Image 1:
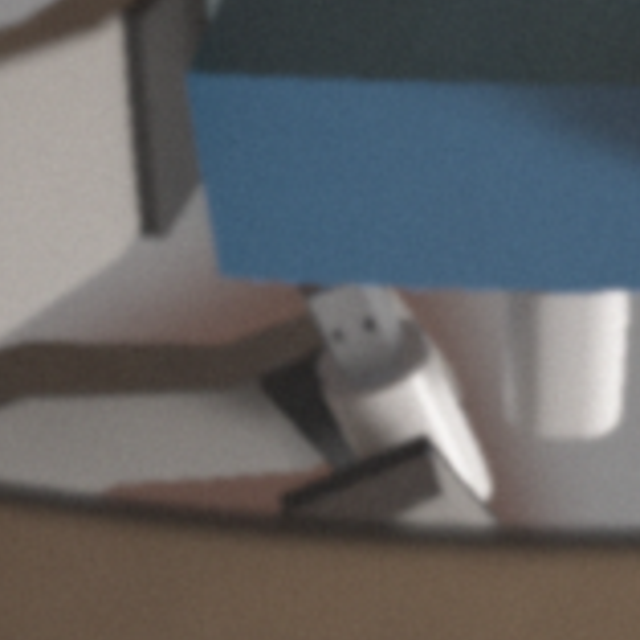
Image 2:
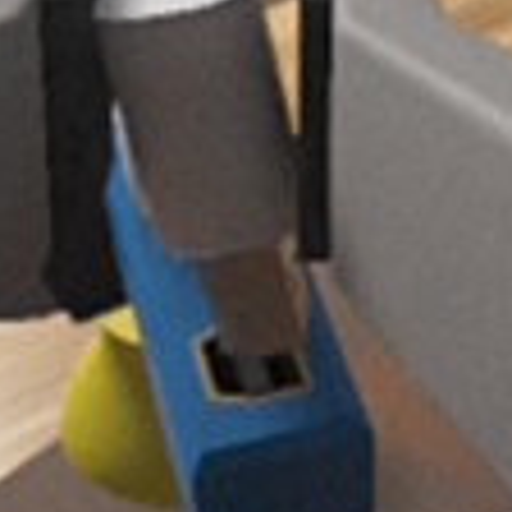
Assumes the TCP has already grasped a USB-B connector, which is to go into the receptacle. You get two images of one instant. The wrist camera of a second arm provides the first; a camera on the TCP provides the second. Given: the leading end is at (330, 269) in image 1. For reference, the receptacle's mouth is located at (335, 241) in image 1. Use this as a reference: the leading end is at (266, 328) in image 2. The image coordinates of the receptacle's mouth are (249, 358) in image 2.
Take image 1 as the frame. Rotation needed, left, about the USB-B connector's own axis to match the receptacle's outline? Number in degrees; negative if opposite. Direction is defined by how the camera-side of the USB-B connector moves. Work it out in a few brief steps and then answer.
Across its leading end, its midline runs from (295, 282) to (366, 256)
Matched to the receptacle, that would run from (295, 276) to (366, 262)
So it's rolled about 16° right
Answer: +16
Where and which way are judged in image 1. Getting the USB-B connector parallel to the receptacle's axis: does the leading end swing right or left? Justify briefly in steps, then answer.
Leading end at (330, 269)
20 mm back along its center line: (396, 407)
If it were straight, that would be at (346, 398)
The difference has a component of 47.8 px right
At about 8.85 px/mm, that's 47.8 / 8.85 = 5.4 mm
Its back end leans asin(5.4 / 20) = 16° that way, so its leading end points left
Answer: right
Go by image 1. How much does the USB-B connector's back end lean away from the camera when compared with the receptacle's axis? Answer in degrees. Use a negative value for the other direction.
-9
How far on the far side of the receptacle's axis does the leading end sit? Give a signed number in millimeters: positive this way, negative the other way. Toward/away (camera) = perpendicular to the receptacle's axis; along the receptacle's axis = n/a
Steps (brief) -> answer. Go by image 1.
Image 1: leading end at (330, 269), receptacle at (335, 241)
Image 2: leading end at (266, 328), receptacle at (249, 358)
Let g be the gap along the axis, d the offset away from image 1's camera, and s the offset to the right in image 1
s ≈ -0.8 mm
In image 1 it looks 2.9 mm out along the axis: 0.76 g - 0.65 d = 2.9
In image 2 it looks 1.7 mm across the axis (right is positive): 1.0 d + 0.05 s = 1.7
Solving: g = 5.3 mm, d = 1.7 mm
Answer: +1.7
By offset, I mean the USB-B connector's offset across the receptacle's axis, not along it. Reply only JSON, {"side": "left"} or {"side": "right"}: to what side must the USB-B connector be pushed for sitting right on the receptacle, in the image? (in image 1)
{"side": "right"}
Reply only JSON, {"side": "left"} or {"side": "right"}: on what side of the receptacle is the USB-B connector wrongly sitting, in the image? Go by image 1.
{"side": "left"}
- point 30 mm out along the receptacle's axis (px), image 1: (358, 436)
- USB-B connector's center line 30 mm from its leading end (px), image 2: (182, 21)
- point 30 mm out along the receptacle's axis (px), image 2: (224, 120)
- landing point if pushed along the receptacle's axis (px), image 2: (269, 364)
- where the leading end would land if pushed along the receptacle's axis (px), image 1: (326, 231)
